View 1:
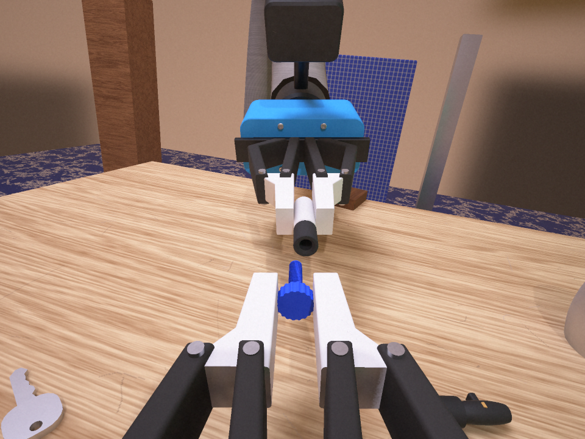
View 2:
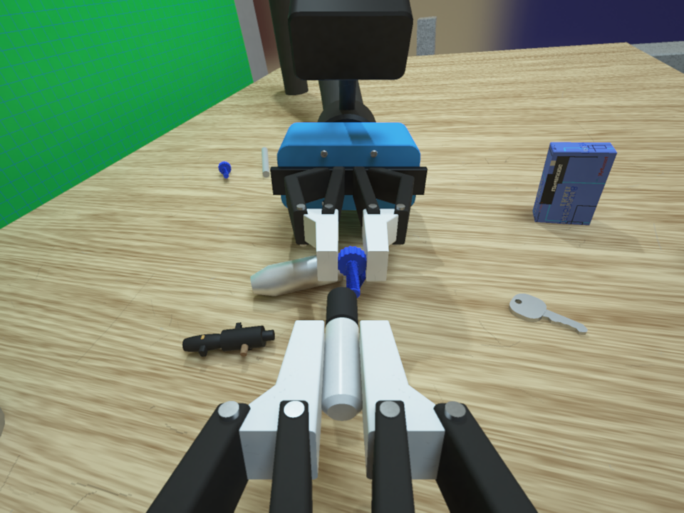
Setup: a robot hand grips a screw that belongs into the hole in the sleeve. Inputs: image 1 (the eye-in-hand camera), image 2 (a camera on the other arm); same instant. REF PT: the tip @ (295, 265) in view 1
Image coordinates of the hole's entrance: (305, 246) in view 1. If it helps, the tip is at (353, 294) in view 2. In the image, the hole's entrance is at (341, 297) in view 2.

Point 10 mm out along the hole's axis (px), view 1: (306, 258)
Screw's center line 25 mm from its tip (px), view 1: (295, 302)
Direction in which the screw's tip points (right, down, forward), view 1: [0.01, -0.44, 0.90]
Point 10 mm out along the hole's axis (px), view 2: (341, 282)
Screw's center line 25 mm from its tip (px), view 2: (351, 260)
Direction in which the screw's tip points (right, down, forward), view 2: [0.00, 0.56, -0.83]
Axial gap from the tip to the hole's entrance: 8 mm
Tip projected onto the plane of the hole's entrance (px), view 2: (353, 307)
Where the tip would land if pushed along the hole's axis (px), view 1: (295, 255)
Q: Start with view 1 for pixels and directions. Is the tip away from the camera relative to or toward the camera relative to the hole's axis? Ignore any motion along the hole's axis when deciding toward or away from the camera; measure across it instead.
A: Away
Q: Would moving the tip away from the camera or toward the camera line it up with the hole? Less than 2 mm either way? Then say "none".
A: Toward
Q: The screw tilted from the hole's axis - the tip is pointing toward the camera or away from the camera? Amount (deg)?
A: Away, 0.3°
